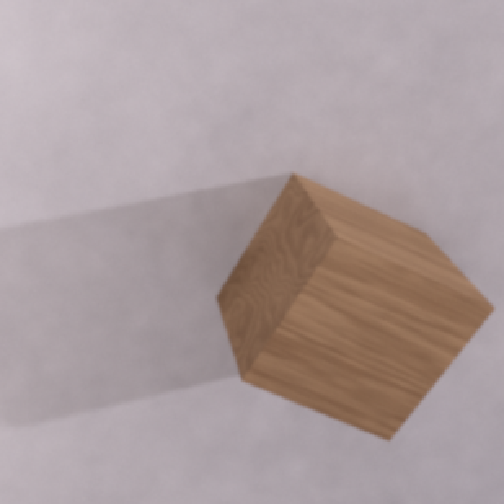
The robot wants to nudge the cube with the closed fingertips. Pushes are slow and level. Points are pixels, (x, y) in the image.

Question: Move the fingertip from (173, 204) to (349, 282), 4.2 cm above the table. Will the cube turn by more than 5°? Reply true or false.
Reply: true
